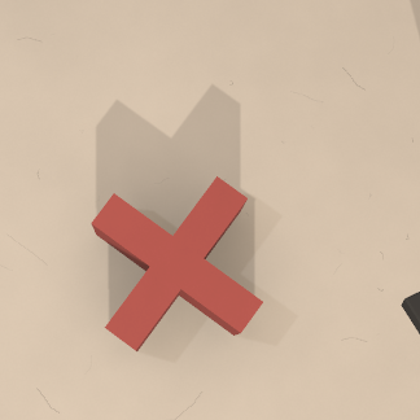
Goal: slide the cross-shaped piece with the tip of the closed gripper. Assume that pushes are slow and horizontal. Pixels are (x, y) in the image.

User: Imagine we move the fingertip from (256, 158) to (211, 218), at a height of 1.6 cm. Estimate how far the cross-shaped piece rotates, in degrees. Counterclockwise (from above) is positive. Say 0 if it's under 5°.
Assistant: 0

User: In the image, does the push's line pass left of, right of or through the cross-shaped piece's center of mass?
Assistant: Through it

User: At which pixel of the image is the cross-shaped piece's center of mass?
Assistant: (175, 266)

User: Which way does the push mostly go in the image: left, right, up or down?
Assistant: down
